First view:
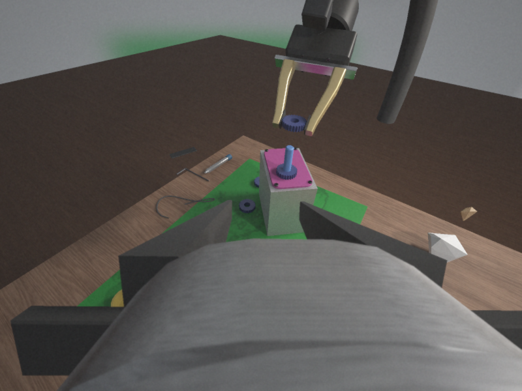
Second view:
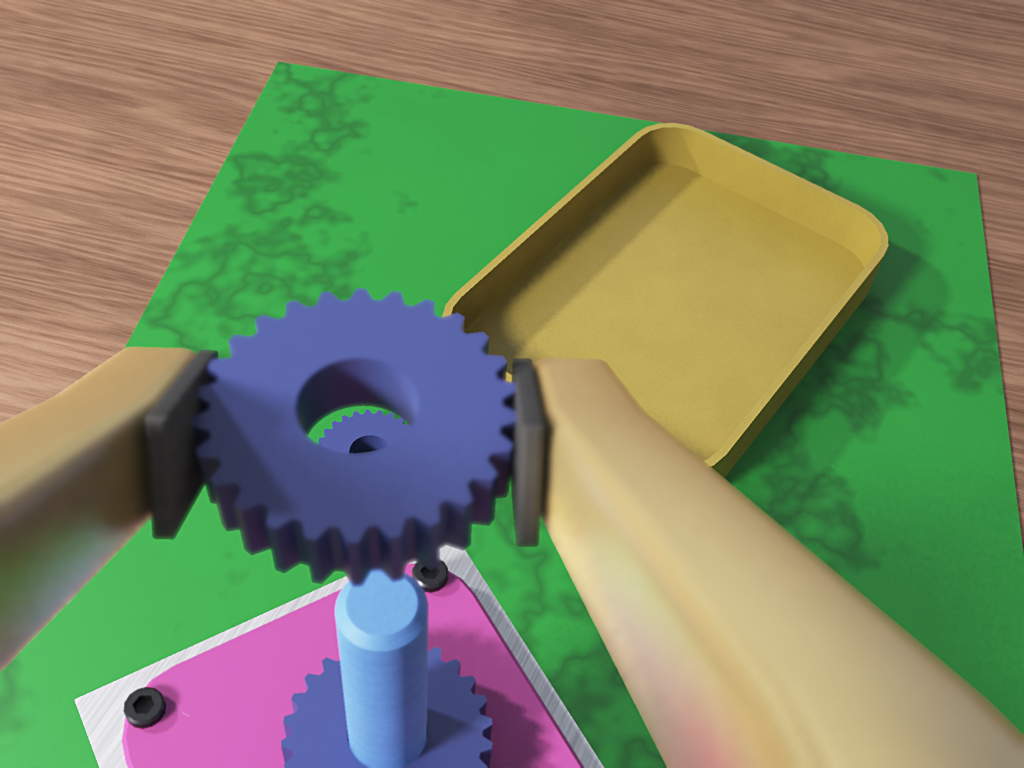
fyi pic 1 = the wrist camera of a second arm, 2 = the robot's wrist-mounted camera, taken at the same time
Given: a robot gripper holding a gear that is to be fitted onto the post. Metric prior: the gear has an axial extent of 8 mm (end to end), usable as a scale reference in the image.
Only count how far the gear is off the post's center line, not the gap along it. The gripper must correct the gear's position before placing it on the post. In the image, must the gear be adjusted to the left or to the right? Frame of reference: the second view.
To the right
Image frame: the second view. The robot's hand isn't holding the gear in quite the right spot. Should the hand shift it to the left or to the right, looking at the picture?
It should shift it to the right.
